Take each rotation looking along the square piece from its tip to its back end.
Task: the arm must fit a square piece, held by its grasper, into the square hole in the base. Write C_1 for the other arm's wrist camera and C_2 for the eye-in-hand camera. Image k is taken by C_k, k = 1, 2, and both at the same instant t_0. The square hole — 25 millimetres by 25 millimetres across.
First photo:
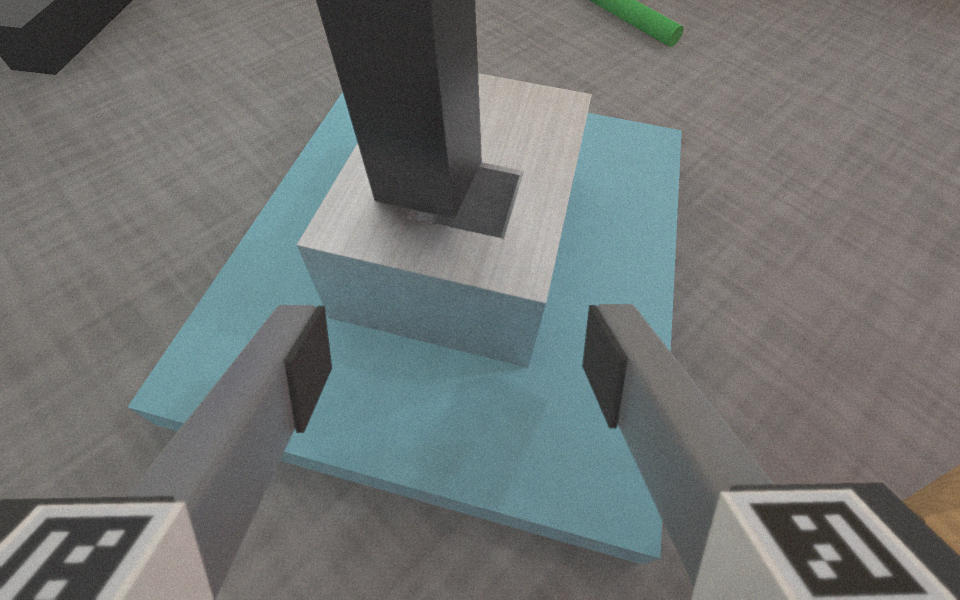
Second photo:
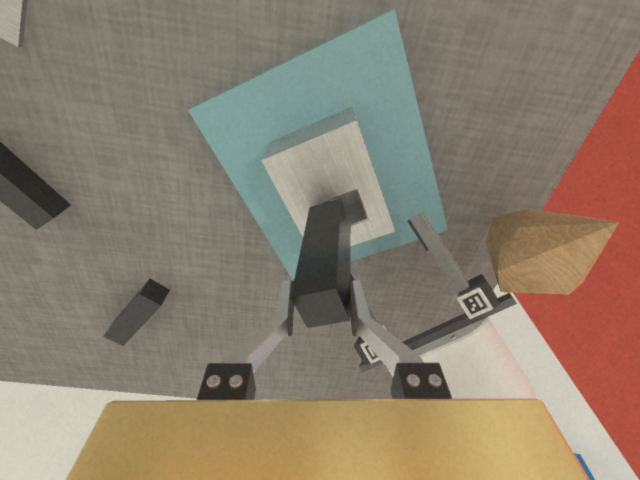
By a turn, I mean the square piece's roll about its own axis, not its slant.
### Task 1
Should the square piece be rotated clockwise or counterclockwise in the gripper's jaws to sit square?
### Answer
counterclockwise
